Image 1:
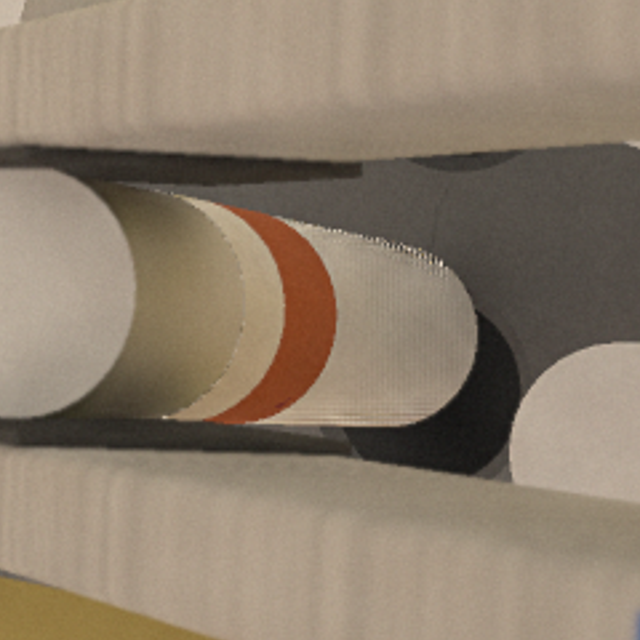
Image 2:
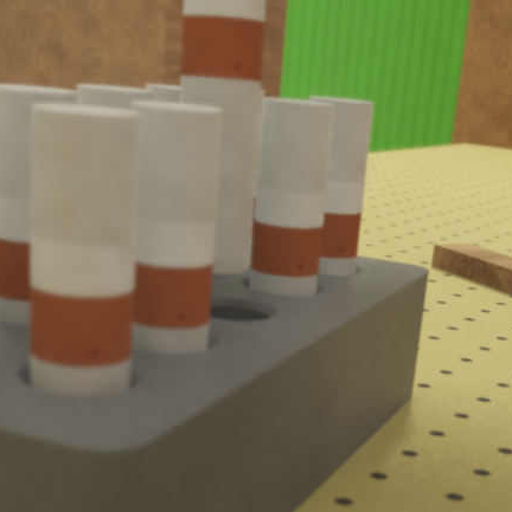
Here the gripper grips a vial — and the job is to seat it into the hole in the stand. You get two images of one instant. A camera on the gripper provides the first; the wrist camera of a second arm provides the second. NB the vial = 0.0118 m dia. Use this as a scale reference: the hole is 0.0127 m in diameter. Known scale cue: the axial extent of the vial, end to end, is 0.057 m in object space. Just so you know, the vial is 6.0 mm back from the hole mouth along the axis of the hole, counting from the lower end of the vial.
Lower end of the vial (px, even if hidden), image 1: [389, 334]
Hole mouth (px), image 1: [420, 390]
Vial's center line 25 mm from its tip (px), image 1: [253, 318]
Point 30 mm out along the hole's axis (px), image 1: [240, 395]
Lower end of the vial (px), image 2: [211, 268]
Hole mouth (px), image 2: [230, 308]
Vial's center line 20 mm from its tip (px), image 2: [218, 136]
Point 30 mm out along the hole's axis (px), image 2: [244, 111]
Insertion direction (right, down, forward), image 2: [-0.09, 0.94, 0.34]
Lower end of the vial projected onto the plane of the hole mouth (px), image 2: [209, 305]
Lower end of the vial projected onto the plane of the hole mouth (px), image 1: [421, 335]
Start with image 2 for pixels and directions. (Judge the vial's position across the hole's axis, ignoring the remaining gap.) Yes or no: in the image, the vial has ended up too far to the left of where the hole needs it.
Yes
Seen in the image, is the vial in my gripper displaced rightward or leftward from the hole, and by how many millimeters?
Leftward, 3 mm
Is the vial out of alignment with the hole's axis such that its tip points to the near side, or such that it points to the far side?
Near side
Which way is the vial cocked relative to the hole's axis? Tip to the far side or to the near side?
Near side
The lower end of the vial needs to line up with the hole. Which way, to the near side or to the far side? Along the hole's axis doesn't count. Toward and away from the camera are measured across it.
Near side
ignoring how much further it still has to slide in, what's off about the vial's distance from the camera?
it's too far
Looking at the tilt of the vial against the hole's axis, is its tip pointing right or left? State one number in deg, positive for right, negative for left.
1
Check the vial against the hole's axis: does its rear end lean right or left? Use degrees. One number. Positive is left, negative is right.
1
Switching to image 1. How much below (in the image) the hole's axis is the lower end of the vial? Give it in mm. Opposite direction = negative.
-4
